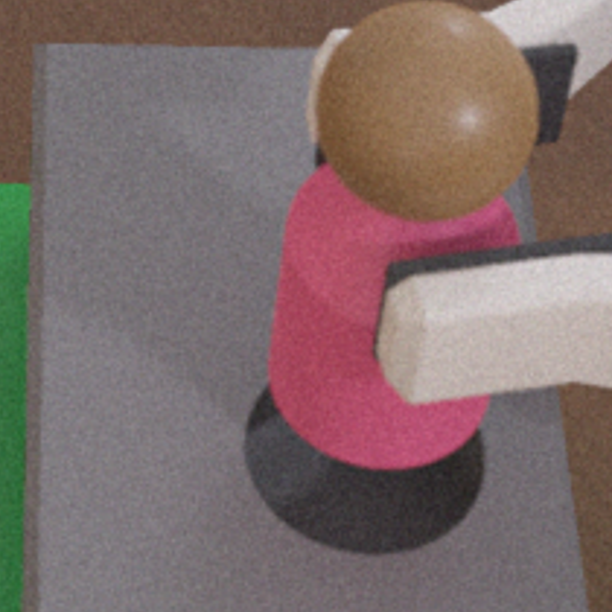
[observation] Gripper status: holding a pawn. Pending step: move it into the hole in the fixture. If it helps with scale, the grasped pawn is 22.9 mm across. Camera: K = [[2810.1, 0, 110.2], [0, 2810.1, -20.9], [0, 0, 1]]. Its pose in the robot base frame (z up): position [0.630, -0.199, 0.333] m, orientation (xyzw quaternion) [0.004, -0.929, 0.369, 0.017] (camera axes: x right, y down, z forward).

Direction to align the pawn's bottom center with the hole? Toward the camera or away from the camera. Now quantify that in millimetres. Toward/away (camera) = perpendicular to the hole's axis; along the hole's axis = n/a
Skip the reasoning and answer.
Toward, 5 mm
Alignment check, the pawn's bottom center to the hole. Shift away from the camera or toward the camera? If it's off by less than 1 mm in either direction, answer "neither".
Toward
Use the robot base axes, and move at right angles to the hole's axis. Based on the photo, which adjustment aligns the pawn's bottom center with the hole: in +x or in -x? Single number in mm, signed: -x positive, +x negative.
-1
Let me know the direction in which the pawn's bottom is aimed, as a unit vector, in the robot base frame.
[0.00, 0.00, -1.00]
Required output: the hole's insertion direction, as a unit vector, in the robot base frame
[0.00, 0.00, -1.00]
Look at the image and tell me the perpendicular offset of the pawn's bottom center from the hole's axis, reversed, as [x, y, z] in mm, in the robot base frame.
[1.1, 4.7, 0.0]
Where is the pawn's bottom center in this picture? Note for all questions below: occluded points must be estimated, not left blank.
(378, 377)
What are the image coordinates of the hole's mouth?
(364, 449)
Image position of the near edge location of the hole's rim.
(346, 552)
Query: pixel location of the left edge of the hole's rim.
(245, 426)
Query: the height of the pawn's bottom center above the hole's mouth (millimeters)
6 mm
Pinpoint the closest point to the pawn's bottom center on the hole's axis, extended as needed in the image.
(370, 415)
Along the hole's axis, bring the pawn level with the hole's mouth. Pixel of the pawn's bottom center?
(372, 412)
